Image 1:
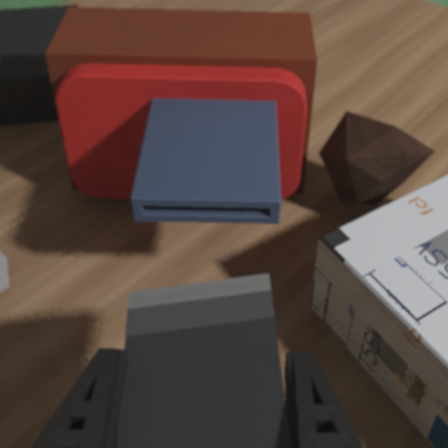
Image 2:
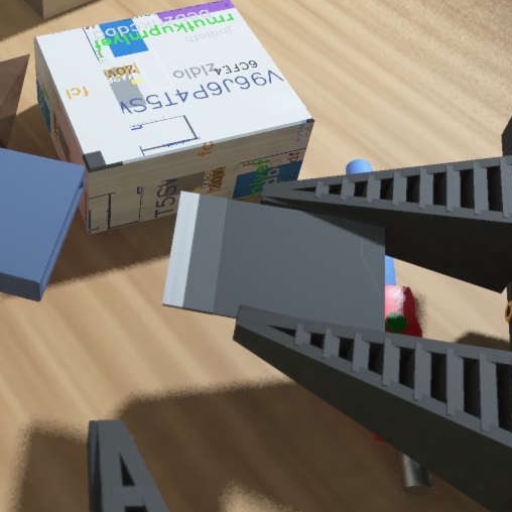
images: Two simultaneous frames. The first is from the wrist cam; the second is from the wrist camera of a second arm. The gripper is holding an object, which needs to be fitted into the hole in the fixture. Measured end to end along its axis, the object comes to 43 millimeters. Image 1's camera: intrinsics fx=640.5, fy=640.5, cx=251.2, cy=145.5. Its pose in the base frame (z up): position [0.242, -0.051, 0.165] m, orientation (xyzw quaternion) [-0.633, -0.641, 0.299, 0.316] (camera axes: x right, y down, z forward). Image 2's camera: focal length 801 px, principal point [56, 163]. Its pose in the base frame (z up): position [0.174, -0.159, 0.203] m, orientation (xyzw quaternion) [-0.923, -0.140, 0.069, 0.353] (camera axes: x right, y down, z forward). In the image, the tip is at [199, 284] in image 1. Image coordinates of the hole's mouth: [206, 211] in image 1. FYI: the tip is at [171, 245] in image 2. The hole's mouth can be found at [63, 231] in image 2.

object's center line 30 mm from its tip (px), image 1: [202, 437]
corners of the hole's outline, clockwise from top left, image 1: [142, 206], [269, 209], [269, 217], [143, 214]
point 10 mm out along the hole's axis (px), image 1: [203, 245]
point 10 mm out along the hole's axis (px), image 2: [108, 242]
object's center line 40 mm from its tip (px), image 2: [371, 280]
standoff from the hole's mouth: 24 mm
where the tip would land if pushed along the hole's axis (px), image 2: [63, 220]
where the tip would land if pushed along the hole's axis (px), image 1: [206, 199]

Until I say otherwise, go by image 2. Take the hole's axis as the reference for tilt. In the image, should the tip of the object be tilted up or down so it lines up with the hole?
up

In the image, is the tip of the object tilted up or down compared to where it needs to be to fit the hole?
down

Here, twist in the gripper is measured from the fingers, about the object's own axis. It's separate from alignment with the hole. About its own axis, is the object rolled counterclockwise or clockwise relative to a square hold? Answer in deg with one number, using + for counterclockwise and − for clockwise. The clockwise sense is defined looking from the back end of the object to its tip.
+7.6

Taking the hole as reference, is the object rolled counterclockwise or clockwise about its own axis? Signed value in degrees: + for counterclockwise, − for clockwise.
+7.6

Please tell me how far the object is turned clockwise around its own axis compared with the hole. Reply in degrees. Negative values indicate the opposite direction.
-7.6

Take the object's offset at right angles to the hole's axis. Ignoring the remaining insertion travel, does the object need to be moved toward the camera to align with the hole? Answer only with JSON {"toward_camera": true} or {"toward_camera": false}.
{"toward_camera": false}

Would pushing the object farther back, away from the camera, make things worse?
No

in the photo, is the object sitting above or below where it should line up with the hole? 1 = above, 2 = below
1

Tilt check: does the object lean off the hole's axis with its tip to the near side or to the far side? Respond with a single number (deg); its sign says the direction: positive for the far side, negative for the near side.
-3.0
